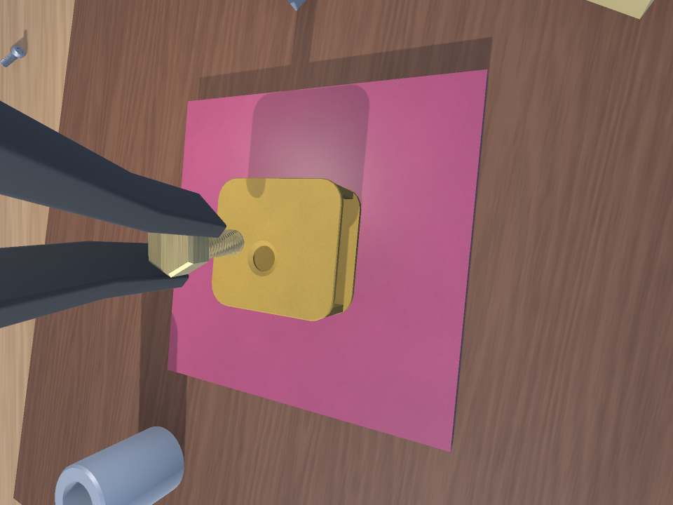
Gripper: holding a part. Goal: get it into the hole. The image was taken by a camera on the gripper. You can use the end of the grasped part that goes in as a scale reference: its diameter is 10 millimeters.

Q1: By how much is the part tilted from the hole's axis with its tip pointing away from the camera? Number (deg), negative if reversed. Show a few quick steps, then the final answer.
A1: Tip at [233, 242]
30 mm back along its center line: [182, 246]
If it were straight, that would be at [170, 237]
The difference has a component of 11.2 px toward the camera
At about 2.37 px/mm, that's 11.2 / 2.37 = 4.7 mm
Its rear end leans asin(4.7 / 30) = 9° that way, so its tip points away from the camera
Final answer: 9
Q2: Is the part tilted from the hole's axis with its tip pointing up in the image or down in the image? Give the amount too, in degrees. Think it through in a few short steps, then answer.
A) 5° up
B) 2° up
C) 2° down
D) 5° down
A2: Tip at [233, 242]
30 mm back along its center line: [182, 246]
If it were straight, that would be at [170, 237]
The difference has a component of 8.5 px down in the image
At about 3.2 px/mm, that's 8.5 / 3.2 = 2.7 mm
Its rear end leans asin(2.7 / 30) = 5° that way, so its tip points up in the image
Final answer: A
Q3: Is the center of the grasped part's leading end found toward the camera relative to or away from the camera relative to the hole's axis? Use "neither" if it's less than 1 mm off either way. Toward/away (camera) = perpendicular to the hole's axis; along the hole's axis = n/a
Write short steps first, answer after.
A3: Tip at [233, 242], hole at [262, 258]
Gap along the axis ≈ 11.7 mm
Pushed straight in, it lands at [251, 243]
Its miss has a component of 11.2 px away from the camera
Scale that way ≈ 2.01 px/mm
Offset = 11.2 / 2.01 = 5.6 mm
Final answer: Away
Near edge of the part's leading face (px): [244, 242]
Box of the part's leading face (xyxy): [222, 229, 244, 254]
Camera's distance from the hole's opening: 15.6 cm
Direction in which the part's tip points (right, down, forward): [0.26, -0.08, 0.96]
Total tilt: 10°
